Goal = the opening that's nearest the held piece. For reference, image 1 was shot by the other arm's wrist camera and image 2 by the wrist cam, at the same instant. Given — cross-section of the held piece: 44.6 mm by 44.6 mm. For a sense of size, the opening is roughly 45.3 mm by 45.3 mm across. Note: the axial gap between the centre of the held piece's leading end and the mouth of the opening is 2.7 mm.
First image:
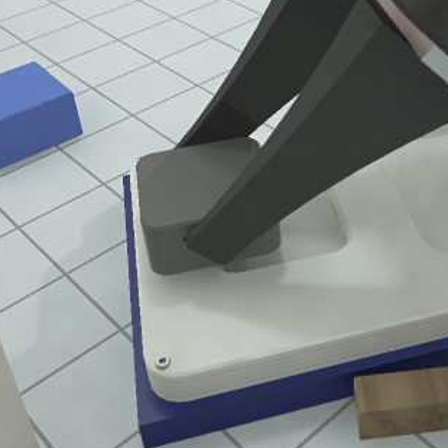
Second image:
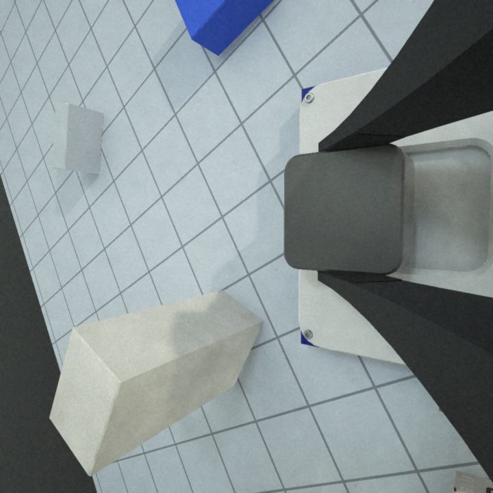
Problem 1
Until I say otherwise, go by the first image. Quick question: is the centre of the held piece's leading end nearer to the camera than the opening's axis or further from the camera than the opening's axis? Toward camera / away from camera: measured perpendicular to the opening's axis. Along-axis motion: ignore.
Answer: Nearer
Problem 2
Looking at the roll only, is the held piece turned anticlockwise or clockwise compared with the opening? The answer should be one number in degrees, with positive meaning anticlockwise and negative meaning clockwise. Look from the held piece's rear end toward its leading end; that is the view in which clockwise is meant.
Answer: 0
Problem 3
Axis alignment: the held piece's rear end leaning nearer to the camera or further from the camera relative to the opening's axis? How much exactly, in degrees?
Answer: 1° further
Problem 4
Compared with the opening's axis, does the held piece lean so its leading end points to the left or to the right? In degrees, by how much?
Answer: 0°
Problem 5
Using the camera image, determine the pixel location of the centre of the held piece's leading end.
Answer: (211, 224)
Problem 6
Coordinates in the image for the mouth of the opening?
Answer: (274, 216)
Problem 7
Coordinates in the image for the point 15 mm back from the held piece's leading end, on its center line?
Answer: (206, 191)
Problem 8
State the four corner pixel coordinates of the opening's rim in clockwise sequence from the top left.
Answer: (204, 191), (320, 169), (351, 244), (221, 272)
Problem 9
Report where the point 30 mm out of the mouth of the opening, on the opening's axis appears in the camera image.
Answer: (268, 149)
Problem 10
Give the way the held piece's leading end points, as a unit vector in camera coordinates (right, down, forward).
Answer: [0.03, 0.86, 0.51]
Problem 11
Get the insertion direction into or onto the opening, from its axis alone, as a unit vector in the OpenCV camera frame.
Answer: [0.03, 0.85, 0.52]
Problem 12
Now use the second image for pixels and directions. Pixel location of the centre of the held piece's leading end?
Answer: (354, 213)
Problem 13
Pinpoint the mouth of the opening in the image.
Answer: (417, 210)
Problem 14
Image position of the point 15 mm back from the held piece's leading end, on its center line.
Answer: (342, 211)
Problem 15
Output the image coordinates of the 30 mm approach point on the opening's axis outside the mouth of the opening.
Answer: (400, 207)
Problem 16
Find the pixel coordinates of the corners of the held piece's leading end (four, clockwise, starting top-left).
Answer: (307, 165), (413, 154), (410, 268), (306, 262)
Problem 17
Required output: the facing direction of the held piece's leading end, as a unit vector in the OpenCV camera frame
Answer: [0.57, -0.04, 0.82]
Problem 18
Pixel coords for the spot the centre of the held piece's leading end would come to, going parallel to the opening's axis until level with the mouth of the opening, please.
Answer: (357, 213)
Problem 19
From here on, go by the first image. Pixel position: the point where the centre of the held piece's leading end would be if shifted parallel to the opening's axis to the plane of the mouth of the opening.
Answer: (212, 230)
